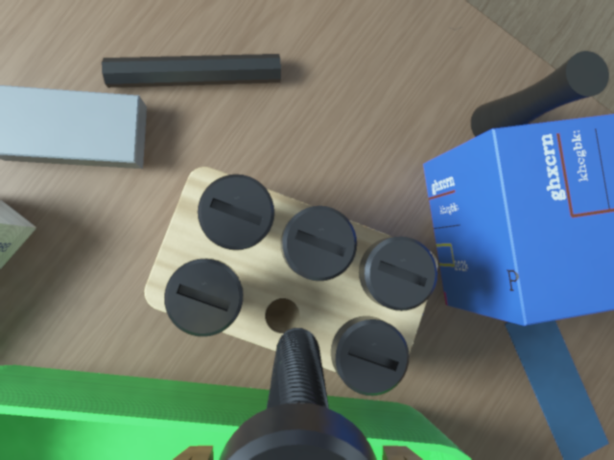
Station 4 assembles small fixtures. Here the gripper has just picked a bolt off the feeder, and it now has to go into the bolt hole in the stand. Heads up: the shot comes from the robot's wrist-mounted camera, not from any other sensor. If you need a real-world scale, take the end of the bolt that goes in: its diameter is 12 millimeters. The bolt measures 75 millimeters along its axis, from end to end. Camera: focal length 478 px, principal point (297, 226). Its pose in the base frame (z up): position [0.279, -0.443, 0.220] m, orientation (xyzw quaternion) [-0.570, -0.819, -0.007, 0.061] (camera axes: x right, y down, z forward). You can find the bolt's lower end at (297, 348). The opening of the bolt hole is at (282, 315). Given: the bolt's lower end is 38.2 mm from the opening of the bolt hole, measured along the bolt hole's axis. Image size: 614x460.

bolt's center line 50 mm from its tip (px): (297, 432)
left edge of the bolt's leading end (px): (276, 348)
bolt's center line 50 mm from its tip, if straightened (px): (329, 406)
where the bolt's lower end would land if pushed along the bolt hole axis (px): (286, 327)
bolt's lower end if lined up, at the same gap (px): (293, 333)
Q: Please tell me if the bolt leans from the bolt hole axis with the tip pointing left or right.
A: right
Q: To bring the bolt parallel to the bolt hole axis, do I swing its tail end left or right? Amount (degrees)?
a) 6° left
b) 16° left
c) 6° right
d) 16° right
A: c
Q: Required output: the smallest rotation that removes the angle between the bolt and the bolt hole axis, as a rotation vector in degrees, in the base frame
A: [-4, -7, 0]
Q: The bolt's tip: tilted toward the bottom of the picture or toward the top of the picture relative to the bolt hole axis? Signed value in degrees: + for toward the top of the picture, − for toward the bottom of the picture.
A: 5
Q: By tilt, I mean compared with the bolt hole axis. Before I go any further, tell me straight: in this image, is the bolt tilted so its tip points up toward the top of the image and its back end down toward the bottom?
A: Yes
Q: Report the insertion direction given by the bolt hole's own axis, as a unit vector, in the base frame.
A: [0.00, 0.00, -1.00]
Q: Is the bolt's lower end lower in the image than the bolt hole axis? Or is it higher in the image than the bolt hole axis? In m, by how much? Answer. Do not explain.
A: lower, 0.004 m
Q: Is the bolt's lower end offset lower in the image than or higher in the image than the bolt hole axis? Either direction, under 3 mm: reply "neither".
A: lower
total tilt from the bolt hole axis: 8°
